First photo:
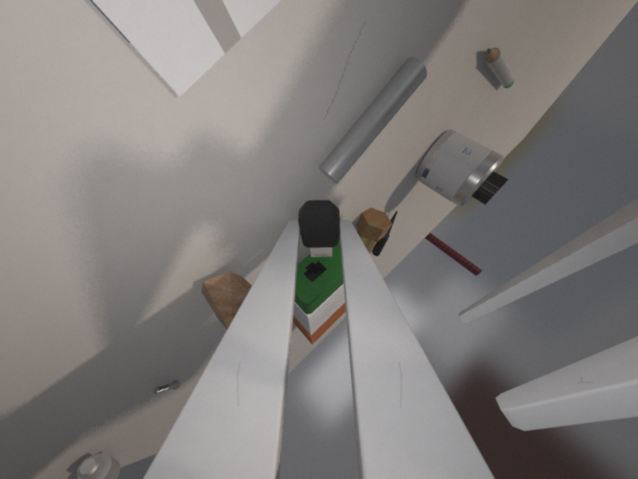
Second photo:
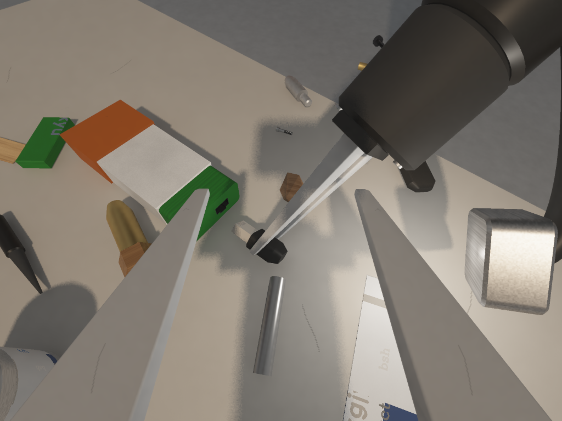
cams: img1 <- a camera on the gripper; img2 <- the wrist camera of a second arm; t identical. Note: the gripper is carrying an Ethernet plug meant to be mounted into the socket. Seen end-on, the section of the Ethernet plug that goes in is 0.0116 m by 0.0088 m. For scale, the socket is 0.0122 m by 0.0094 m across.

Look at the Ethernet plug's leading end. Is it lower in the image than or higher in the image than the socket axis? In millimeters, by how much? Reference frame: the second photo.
lower, 4.9 mm

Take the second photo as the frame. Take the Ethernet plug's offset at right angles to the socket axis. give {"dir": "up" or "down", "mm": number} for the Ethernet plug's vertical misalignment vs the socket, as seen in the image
{"dir": "down", "mm": 4.9}

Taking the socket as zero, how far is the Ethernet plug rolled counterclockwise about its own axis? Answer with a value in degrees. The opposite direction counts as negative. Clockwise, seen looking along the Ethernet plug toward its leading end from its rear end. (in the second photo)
-43

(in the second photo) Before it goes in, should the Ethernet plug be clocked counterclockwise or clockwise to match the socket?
counterclockwise

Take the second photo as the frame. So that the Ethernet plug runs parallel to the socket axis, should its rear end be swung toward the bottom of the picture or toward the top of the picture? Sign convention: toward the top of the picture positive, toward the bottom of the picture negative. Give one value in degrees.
-1

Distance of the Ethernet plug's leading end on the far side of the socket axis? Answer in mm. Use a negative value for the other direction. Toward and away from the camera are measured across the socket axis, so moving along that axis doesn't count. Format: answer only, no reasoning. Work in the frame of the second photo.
-1.8

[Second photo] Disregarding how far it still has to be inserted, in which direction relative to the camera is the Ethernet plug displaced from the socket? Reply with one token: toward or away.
toward

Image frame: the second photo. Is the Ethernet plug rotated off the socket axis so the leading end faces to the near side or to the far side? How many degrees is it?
near side, 2°

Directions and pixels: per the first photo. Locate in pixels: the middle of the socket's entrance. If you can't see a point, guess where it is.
(315, 271)

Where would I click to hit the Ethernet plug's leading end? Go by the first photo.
(321, 251)

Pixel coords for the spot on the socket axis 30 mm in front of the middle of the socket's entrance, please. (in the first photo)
(314, 248)

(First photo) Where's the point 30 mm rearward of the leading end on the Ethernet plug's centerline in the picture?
(319, 220)

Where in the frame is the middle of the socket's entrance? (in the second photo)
(222, 206)

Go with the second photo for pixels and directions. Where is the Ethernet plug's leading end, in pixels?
(237, 225)

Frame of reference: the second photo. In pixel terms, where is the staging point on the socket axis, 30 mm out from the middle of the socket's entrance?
(253, 228)

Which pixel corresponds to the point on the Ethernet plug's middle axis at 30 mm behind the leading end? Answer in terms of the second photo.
(271, 249)

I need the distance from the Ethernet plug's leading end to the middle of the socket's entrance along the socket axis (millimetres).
19.5 mm

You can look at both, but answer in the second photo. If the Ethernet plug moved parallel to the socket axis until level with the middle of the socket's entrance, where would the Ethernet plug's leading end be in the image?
(217, 211)

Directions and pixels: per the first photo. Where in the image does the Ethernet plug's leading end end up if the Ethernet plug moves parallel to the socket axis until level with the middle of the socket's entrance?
(321, 266)

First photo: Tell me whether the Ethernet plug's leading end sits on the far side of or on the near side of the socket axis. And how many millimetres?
far side, 3.4 mm

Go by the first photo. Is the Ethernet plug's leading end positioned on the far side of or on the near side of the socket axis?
far side
